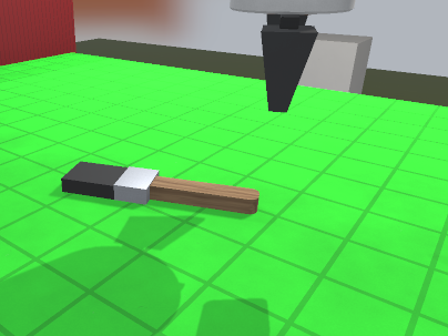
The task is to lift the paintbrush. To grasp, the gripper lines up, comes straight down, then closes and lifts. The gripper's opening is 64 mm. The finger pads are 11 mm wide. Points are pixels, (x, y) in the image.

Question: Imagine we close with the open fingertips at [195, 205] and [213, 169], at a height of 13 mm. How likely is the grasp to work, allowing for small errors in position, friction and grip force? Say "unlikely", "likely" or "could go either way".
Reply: could go either way
